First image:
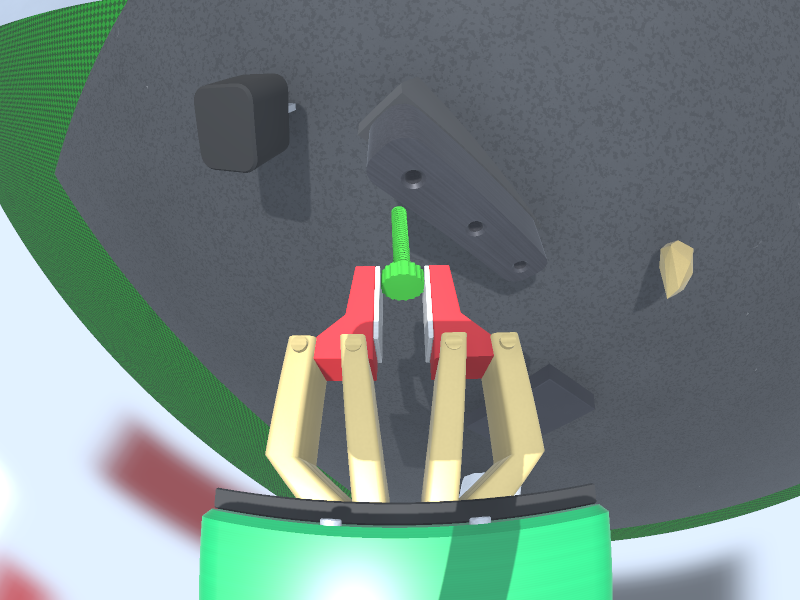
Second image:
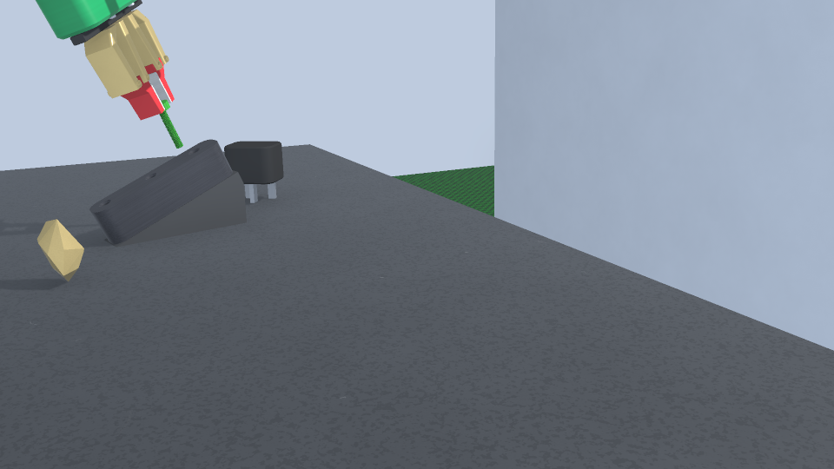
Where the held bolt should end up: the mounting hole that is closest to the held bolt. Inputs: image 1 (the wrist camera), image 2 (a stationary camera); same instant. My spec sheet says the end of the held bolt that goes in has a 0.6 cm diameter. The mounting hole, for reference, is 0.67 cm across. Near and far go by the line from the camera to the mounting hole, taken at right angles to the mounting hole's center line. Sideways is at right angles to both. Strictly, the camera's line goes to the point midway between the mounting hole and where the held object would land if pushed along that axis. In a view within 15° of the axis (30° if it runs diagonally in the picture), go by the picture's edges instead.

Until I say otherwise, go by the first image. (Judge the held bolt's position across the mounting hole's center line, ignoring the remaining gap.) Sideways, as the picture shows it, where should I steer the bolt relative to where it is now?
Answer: Further right
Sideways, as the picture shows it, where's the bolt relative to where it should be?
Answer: Too far left
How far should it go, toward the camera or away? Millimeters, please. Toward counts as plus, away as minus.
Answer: +12.0 mm
